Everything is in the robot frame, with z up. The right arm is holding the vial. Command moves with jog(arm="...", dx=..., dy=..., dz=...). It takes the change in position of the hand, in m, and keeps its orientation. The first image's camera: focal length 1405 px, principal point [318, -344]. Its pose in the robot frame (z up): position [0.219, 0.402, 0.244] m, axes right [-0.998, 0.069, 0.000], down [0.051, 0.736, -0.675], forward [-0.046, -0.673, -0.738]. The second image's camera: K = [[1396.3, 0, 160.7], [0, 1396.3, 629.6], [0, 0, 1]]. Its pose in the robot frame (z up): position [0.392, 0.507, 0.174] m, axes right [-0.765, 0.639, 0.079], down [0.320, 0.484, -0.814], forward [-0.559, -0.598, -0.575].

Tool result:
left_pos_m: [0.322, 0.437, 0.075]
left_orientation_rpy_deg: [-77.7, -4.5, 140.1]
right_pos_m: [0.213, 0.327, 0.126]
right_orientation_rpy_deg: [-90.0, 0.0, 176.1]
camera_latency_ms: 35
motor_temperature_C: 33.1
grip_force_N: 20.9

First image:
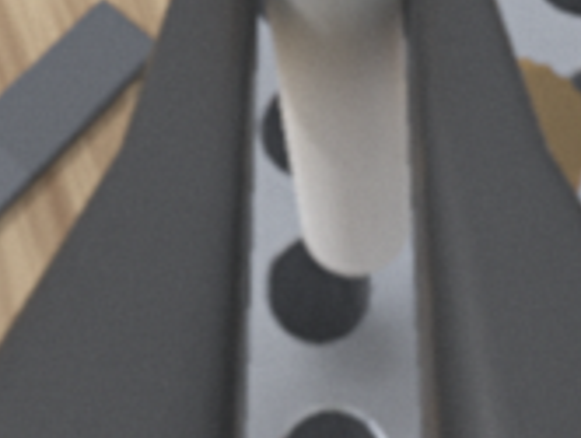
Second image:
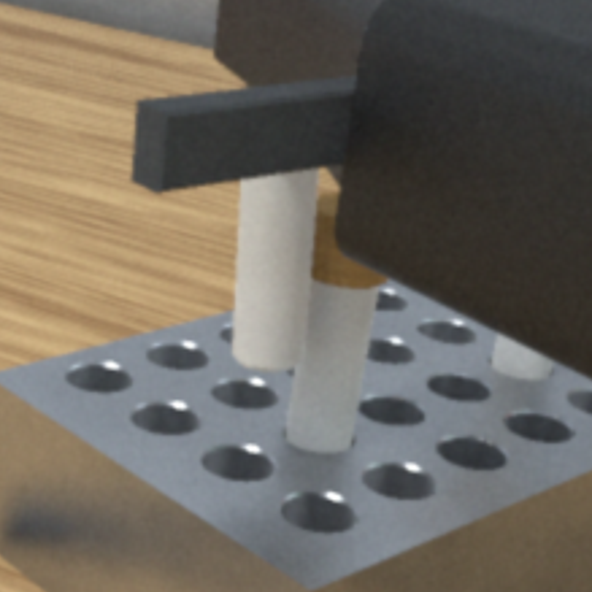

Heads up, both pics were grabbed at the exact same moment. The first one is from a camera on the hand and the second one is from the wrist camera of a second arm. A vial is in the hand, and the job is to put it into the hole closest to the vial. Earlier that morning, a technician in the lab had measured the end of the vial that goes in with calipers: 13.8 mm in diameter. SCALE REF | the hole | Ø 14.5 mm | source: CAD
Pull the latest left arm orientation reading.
[-77.7, -4.5, 140.1]
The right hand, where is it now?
[0.213, 0.327, 0.126]
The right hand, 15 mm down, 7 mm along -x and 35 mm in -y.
jog(arm="right", dx=-0.007, dy=-0.035, dz=-0.015)
